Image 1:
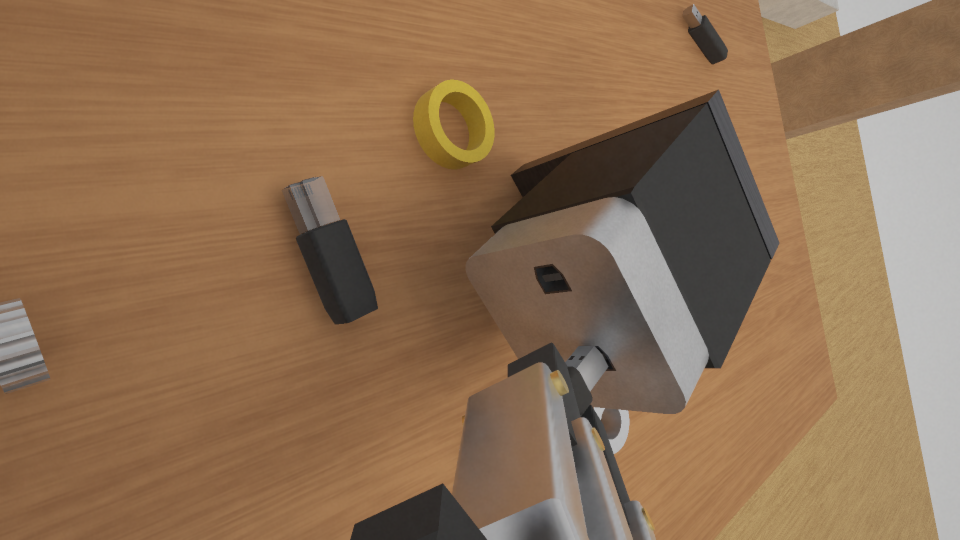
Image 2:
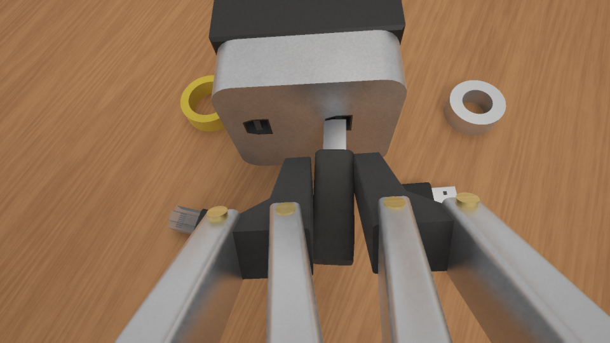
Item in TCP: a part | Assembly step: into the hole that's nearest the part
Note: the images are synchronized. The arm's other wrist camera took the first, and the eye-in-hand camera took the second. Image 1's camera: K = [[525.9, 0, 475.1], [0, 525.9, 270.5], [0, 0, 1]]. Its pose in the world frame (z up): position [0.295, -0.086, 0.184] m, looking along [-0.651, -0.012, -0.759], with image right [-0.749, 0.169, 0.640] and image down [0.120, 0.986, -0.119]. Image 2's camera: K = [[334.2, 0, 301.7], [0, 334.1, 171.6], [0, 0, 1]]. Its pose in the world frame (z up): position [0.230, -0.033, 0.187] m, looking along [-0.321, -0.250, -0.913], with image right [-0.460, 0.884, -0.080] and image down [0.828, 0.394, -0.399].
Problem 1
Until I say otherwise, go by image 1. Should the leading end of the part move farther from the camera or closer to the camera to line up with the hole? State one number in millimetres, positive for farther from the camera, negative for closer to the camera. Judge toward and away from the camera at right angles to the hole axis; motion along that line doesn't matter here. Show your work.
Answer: Image 1: tip at (591, 355), hole at (595, 358)
Image 2: tip at (334, 125), hole at (338, 123)
Let g be the gap along the axis, d the offset away from image 1's camera, and s the offset to the right in image 1
s ≈ -1.2 mm
In image 1 it looks -0.1 mm out along the axis: 0.8 g + 0.6 d = -0.1
In image 2 it looks -1.3 mm across the axis (right is positive): 0.61 d + 0.79 s = -1.3
Solving: g = 0.3 mm, d = -0.6 mm
So: 0.6

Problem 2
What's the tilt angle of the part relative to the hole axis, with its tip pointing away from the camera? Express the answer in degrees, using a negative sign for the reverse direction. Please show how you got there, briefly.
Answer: Tip at (591, 355)
10 mm back along its center line: (574, 378)
If it were straight, that would be at (575, 379)
The difference has a component of 0.8 px closer to the camera
At about 2.03 px/mm, that's 0.8 / 2.03 = 0.4 mm
Its rear end leans asin(0.4 / 10) = 2° that way, so its tip points farther from the camera
So: 2

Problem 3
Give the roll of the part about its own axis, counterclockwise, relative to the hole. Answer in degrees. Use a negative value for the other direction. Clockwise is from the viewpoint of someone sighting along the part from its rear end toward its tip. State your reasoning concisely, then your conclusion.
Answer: Across its tip, its midline runs from (586, 345) to (597, 366)
Matched to the hole, that would run from (586, 345) to (597, 366)
So it's rolled about 0°
So: 0

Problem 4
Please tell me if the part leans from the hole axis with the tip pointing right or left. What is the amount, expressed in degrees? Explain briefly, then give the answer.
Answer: Tip at (591, 355)
10 mm back along its center line: (574, 378)
If it were straight, that would be at (575, 379)
The difference has a component of 1.6 px left
At about 3.79 px/mm, that's 1.6 / 3.79 = 0.4 mm
Its rear end leans asin(0.4 / 10) = 2° that way, so its tip points right
So: 2° right
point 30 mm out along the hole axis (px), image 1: (541, 437)
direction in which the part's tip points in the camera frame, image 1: [0.61, -0.52, 0.60]
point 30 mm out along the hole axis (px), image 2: (343, 207)
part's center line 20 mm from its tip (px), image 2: (333, 179)
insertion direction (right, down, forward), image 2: [0.00, -0.92, 0.40]
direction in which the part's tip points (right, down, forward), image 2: [0.05, -0.92, 0.40]
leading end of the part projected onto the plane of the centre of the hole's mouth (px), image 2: (334, 124)
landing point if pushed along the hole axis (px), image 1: (592, 355)

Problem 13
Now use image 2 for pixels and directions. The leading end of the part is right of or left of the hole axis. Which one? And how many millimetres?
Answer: 1.3 mm left

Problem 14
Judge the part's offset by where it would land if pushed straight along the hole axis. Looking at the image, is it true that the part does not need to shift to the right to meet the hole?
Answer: No
